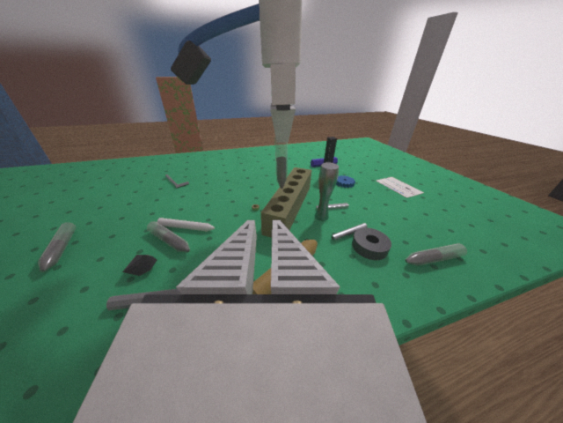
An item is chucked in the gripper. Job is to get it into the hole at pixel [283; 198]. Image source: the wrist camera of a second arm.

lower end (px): [281, 188]
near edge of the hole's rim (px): [283, 202]
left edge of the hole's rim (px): [277, 198]
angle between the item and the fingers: 0.0°
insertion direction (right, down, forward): [-0.01, 0.83, 0.56]
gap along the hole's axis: 12.6 mm
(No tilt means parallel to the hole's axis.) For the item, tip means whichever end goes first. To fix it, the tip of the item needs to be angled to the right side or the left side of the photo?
It needs to be angled to the left side.
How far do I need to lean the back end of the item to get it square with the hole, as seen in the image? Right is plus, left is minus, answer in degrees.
2.4°
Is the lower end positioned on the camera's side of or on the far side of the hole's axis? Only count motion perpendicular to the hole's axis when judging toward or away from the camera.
far side
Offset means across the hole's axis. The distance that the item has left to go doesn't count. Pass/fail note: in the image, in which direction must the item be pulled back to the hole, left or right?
Right
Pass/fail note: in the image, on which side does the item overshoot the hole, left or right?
Left
